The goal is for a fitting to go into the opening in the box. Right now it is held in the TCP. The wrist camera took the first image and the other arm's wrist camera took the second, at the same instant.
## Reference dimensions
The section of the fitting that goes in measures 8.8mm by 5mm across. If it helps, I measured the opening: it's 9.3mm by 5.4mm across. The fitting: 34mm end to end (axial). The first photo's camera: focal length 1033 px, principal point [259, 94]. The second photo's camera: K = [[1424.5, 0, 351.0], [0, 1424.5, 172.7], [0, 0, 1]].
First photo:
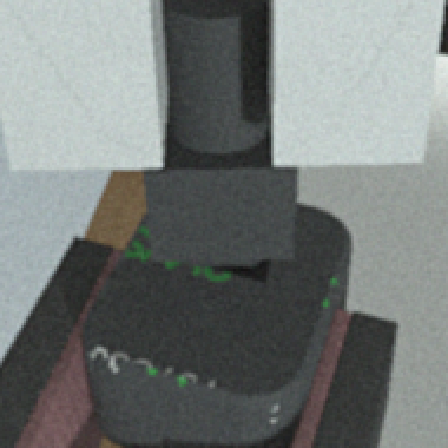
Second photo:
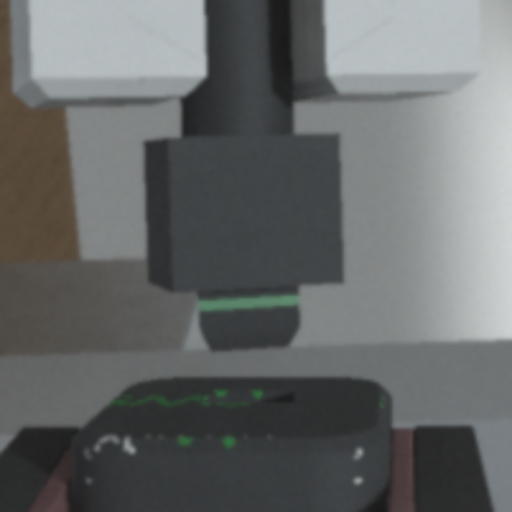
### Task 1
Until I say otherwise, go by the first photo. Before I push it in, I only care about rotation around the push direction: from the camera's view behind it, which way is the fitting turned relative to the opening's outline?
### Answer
Counterclockwise
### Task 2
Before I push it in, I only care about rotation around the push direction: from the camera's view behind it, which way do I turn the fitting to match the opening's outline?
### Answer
Clockwise
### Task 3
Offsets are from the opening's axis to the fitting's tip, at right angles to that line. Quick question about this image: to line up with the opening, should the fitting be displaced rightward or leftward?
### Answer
It should be displaced rightward.
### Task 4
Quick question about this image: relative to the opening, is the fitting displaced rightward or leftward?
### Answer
It's displaced leftward.
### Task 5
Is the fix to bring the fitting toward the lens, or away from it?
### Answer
Away from the lens, 4.0 mm.
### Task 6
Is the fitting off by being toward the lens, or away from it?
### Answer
Toward the lens, 4.0 mm.
